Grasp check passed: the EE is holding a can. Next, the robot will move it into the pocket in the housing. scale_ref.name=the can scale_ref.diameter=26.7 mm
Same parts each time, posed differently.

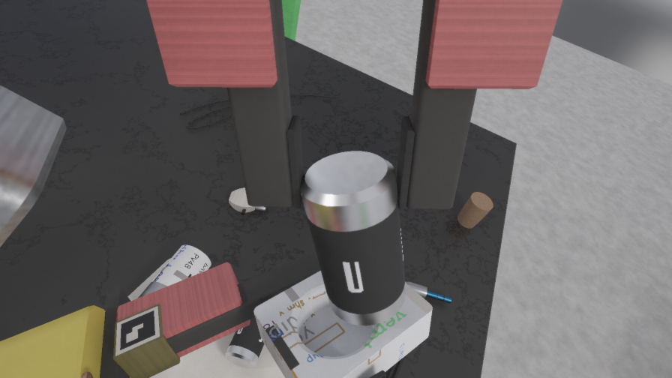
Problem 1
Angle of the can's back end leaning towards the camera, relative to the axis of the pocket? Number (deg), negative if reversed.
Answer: -1

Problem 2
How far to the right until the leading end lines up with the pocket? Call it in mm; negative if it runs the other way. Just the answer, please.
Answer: -11.9

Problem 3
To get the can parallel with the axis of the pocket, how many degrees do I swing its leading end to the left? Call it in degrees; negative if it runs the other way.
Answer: 6

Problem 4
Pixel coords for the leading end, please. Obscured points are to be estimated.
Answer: (367, 295)

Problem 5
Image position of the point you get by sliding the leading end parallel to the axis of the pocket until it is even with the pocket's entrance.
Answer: (367, 315)

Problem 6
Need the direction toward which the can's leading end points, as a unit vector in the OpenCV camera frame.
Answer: [0.15, 0.84, 0.53]

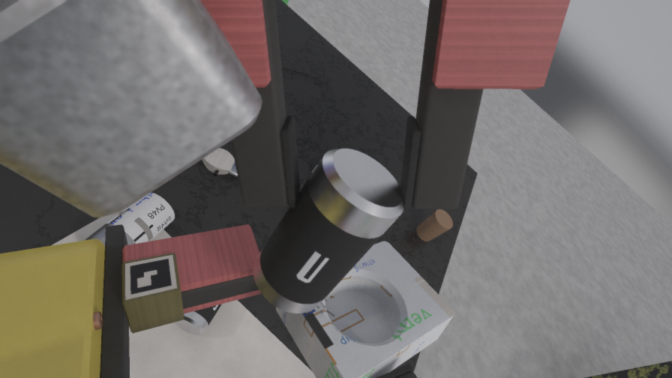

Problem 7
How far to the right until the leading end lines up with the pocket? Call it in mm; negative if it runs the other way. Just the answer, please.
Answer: 28.3

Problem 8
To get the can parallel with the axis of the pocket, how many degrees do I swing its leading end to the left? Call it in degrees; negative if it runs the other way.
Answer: -16

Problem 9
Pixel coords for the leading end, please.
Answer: (287, 280)

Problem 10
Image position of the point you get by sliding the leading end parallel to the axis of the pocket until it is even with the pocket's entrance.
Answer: (285, 289)

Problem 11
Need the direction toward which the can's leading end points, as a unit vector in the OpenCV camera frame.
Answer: [-0.51, 0.70, 0.50]

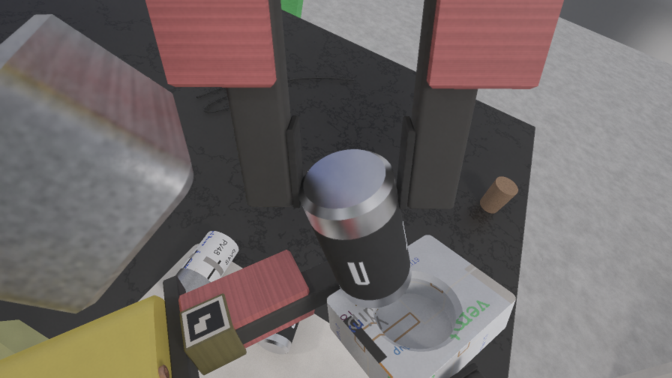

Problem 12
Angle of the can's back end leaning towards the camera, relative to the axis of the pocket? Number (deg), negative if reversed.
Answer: 10

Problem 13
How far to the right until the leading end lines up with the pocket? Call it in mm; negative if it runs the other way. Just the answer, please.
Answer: 14.3

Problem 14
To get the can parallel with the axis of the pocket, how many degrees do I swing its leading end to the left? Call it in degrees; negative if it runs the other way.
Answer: 9

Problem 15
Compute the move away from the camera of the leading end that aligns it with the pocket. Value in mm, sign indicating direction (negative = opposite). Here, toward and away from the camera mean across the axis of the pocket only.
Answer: -8.2

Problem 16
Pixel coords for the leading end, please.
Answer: (375, 276)

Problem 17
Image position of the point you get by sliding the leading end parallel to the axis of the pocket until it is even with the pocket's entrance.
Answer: (375, 283)

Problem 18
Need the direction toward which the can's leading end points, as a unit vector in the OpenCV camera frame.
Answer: [0.23, 0.70, 0.68]

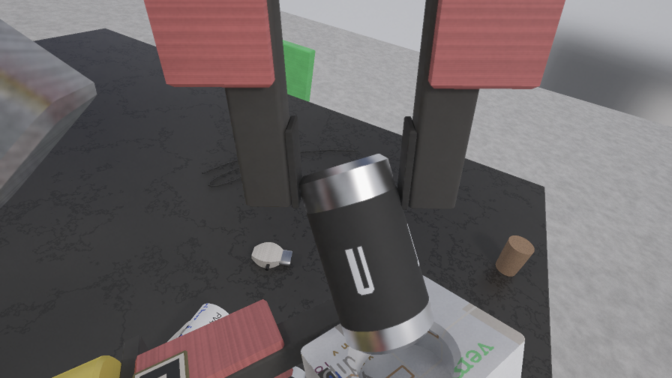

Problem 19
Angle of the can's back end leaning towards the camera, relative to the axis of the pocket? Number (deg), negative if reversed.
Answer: -18

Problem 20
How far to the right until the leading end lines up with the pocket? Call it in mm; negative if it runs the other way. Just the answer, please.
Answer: 3.1

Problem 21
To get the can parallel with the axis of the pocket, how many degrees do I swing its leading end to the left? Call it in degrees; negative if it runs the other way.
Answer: 12

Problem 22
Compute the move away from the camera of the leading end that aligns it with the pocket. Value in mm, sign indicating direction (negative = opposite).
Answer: -2.7

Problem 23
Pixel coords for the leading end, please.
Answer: (391, 331)

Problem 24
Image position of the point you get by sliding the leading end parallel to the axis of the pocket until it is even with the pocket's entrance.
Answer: (392, 346)

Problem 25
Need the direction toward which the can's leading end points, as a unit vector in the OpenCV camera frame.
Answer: [0.29, 0.96, 0.04]

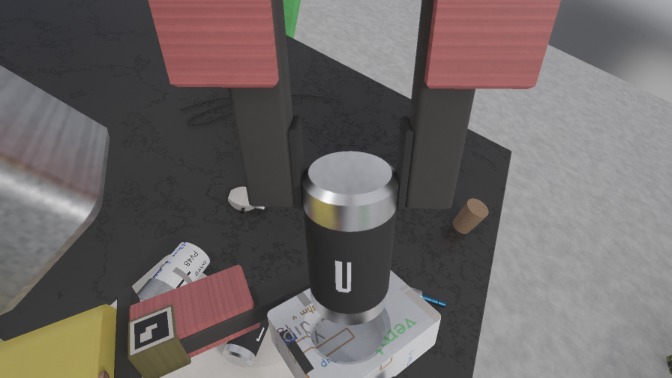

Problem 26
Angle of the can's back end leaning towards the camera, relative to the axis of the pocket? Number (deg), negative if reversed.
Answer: 0

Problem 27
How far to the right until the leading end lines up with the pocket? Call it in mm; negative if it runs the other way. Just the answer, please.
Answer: -0.6

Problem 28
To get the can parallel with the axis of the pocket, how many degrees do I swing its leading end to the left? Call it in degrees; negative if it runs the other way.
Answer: 0

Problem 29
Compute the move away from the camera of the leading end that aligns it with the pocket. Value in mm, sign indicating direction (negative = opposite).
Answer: 0.4

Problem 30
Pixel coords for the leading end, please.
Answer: (349, 295)

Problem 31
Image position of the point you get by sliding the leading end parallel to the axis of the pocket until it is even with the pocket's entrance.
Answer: (348, 323)

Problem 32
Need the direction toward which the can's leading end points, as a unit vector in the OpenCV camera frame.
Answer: [0.00, 0.84, 0.54]

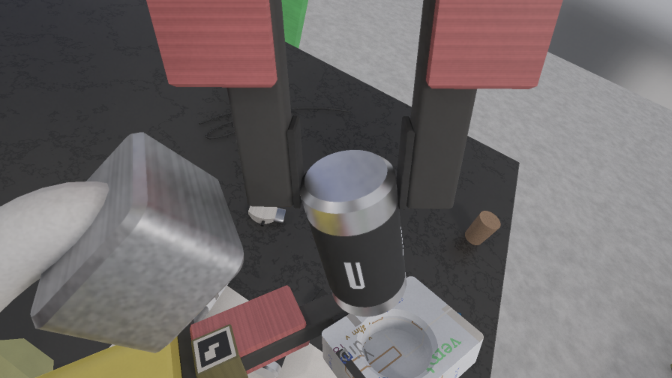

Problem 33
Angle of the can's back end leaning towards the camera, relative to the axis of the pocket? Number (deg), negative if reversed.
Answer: 8

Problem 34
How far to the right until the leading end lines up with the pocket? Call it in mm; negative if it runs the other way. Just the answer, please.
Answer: 12.5

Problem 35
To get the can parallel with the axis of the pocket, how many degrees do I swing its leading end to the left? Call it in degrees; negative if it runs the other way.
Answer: 9

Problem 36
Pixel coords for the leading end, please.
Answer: (368, 285)

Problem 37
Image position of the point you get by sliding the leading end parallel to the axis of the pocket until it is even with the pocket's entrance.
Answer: (365, 340)

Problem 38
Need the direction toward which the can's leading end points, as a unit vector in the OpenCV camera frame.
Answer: [0.17, 0.77, 0.61]
